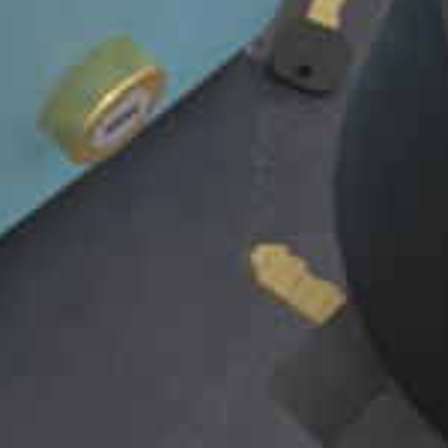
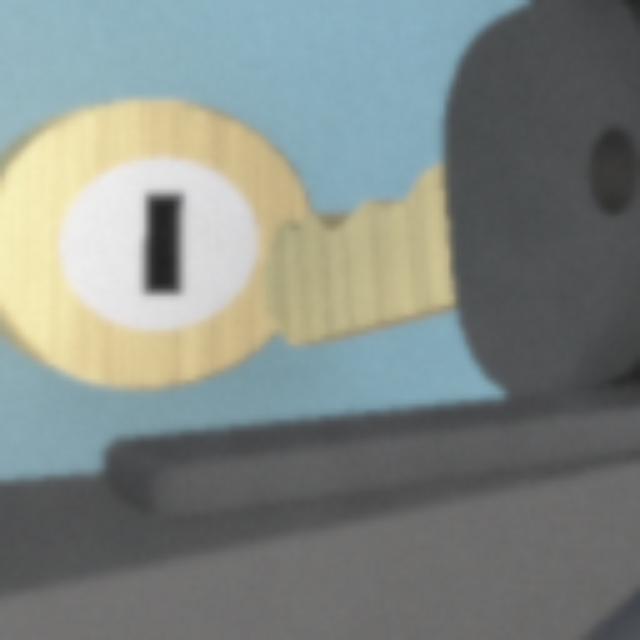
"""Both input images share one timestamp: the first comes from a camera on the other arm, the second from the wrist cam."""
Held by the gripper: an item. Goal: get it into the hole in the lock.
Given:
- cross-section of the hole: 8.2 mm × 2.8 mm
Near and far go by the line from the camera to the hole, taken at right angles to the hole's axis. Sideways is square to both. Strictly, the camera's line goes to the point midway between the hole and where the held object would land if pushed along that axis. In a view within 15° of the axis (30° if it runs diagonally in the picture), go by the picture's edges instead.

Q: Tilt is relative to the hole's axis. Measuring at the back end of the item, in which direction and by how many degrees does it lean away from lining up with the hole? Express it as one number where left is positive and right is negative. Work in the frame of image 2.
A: -5°

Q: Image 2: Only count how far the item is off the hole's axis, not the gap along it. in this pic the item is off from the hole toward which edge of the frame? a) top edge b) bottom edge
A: b

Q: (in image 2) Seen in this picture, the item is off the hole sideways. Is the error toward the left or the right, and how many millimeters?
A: Toward the left, 1.9 mm

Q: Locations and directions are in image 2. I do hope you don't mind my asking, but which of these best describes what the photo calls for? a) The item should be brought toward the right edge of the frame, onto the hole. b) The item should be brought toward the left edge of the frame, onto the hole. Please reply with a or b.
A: a

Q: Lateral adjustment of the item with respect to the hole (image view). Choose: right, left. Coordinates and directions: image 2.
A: Right

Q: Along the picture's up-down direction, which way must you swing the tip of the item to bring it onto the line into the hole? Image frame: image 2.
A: Upward

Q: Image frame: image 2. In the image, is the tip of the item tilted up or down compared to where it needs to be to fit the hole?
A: down

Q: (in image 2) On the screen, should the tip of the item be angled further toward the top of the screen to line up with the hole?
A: Yes
